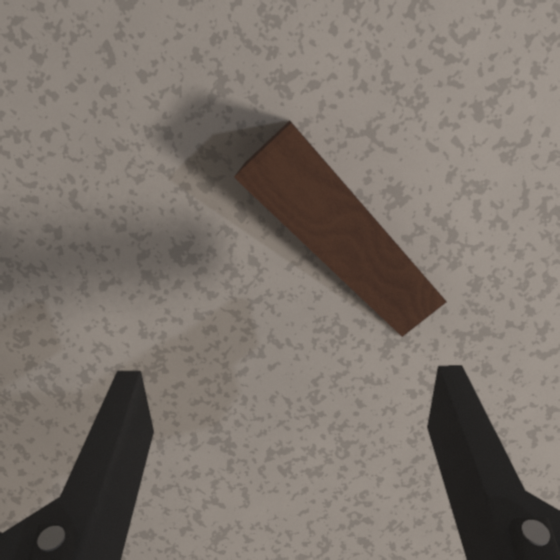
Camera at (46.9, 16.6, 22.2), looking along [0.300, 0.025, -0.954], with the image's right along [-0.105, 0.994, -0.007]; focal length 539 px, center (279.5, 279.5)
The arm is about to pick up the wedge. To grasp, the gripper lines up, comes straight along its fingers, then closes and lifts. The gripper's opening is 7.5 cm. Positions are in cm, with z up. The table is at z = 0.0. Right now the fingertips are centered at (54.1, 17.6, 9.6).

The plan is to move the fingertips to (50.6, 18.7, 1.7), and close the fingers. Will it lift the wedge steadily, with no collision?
Yes
